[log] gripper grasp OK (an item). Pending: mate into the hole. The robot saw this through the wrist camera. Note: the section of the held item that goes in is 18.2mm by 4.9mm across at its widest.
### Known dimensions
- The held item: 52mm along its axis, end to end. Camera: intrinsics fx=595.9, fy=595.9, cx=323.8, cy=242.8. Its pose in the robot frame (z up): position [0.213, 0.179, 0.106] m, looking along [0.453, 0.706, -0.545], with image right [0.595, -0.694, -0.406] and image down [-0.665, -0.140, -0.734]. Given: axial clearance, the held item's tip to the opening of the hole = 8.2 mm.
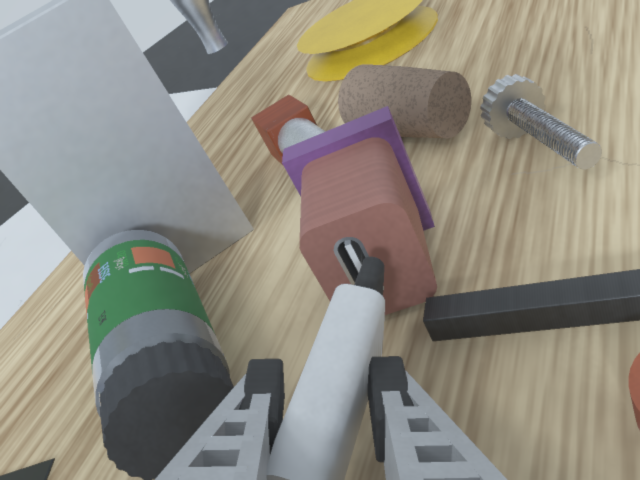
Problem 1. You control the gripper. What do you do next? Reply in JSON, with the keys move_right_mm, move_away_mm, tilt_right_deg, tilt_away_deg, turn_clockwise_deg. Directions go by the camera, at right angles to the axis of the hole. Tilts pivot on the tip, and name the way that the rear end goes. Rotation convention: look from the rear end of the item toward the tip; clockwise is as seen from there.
{"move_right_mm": -2.9, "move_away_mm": 2.0, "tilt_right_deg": 20, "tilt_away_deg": -7, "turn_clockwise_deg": -23}
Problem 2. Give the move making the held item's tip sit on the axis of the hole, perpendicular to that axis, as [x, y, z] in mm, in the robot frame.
[-2.2, 2.5, -1.1]
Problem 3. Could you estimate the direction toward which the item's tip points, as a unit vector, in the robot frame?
[0.94, 0.35, 0.01]
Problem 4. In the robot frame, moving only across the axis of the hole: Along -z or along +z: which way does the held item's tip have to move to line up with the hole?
-z
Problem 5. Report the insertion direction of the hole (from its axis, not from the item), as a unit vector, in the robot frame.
[0.75, 0.66, 0.00]
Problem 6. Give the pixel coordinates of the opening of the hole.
(359, 269)
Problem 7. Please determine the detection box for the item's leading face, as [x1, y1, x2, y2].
[362, 255, 384, 309]
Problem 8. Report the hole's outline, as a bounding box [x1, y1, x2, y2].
[337, 239, 380, 296]
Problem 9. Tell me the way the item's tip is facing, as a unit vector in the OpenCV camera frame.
[0.31, -0.68, 0.67]
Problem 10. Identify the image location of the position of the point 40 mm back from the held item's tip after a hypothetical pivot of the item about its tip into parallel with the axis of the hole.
(391, 432)
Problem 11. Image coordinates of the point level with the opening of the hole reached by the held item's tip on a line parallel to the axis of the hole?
(370, 261)
